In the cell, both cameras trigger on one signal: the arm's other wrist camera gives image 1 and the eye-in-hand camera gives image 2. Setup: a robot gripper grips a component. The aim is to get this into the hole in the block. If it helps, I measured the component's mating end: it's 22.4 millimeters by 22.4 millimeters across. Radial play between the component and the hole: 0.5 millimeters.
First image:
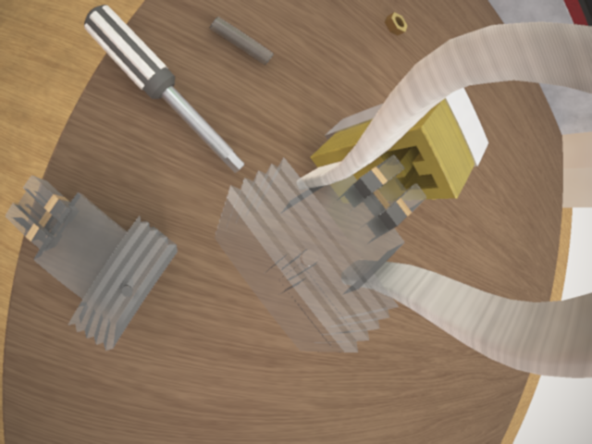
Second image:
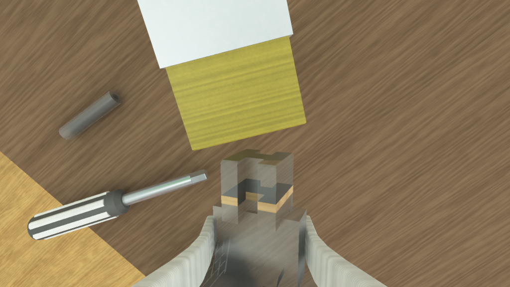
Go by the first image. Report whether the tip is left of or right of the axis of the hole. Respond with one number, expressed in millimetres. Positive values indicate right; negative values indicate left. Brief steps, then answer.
Tip at [395, 187], hole at [408, 170]
Gap along the axis ≈ 12.8 mm
Pushed straight in, it lands at [408, 169]
Its miss has a component of 0.3 px right
Scale that way ≈ 2.14 px/mm
Offset = 0.3 / 2.14 = 0.1 mm
Answer: 0.1
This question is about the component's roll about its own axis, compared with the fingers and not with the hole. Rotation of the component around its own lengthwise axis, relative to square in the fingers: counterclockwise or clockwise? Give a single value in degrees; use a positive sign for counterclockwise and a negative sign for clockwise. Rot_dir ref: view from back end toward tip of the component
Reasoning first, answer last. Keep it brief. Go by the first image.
Across its tip, its midline runs from [381, 168] to [410, 206]
Square in the fingers, that would run from [387, 165] to [403, 208]
So it's rolled about 23° counterclockwise
Answer: 23
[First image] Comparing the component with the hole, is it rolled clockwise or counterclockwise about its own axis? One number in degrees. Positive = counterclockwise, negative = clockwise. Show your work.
Across its tip, its midline runs from [381, 168] to [410, 206]
Matched to the hole, that would run from [387, 165] to [403, 208]
So it's rolled about 23° counterclockwise
Answer: 23
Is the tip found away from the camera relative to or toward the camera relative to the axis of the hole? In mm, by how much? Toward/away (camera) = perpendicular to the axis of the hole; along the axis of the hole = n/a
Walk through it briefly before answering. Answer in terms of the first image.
The first image: tip at [395, 187], hole at [408, 170]
The second image: tip at [259, 156], hole at [251, 125]
Let g be the gap along the axis, d the offset away from the first image's camera, and s the offset to the right in the first image
s ≈ 0.1 mm
In the first image it looks 9.5 mm out along the axis: 0.75 g + 0.66 d = 9.5
In the second image it looks 12.6 mm out along the axis: 0.98 g - 0.16 d + 0.12 s = 12.6
Solving: g = 12.8 mm, d = -0.2 mm
Answer: 0.2 mm toward
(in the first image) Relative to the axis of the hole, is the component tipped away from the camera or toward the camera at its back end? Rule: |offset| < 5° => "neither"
Toward
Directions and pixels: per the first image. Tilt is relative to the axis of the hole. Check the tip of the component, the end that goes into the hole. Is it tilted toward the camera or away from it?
Away from it
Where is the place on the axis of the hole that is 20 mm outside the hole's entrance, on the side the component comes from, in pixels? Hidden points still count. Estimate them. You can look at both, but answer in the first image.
[387, 197]
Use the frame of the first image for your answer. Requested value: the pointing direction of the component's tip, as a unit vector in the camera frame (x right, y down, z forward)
[0.72, -0.49, 0.49]
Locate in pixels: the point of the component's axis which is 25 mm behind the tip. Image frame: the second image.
[259, 214]
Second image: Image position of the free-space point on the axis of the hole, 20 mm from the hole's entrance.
[263, 172]
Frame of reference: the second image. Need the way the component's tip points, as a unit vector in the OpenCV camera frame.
[0.00, -0.98, -0.18]
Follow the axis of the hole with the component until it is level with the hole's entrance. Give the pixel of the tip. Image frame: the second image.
[251, 125]
